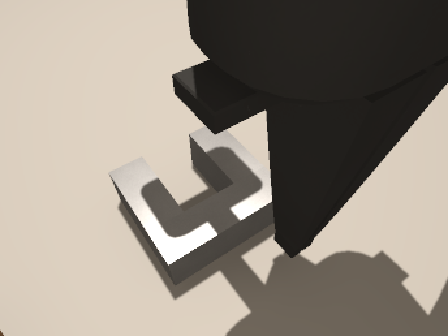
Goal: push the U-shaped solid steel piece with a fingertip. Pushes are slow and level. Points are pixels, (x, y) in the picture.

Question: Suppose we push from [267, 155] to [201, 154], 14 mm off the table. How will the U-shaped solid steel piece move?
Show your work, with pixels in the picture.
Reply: In the picture, it goes mostly left.
The center of mass is at [202, 200].
The push's line passes above the center of mass.
Pushing left, above the center of mass, turns it counterclockwise.
Answer: It slides, and turns counterclockwise by about 25° (seen from above).
